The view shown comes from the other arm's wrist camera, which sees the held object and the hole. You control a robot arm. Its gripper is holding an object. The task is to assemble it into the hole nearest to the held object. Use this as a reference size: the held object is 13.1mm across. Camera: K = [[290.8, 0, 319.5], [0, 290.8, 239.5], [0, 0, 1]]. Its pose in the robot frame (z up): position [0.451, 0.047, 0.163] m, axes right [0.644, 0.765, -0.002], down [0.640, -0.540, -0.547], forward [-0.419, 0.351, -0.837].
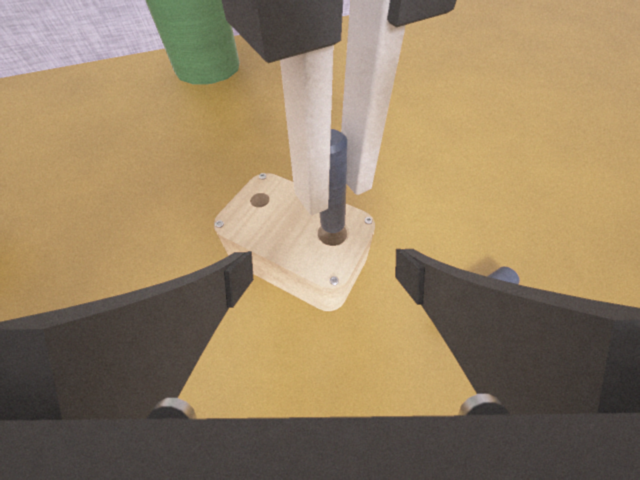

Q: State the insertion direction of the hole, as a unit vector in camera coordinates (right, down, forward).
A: [0.00, 0.55, 0.84]
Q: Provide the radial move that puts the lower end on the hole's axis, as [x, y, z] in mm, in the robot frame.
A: [0.0, 0.0, 0.0]
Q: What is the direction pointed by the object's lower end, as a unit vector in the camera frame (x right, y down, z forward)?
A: [0.06, 0.53, 0.85]
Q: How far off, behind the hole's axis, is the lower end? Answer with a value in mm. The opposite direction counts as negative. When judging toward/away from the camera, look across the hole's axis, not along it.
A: 0.0
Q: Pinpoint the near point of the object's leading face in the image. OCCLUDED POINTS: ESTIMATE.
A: [332, 232]
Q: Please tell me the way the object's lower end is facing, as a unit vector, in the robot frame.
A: [0.02, 0.06, -1.00]
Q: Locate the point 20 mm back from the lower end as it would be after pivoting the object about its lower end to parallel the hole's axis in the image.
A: [334, 199]
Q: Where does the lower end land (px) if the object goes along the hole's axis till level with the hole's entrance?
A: [332, 232]
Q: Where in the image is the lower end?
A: [333, 224]
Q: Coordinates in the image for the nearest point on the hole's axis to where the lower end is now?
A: [332, 224]
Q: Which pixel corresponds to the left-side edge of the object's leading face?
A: [324, 224]
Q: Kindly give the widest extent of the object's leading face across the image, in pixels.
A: 18
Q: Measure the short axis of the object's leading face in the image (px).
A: 15
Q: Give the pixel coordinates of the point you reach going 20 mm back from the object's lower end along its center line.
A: [331, 199]
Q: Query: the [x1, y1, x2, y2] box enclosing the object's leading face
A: [324, 217, 342, 232]
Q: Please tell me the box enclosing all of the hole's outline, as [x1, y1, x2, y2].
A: [317, 220, 347, 244]
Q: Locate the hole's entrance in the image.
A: [332, 232]
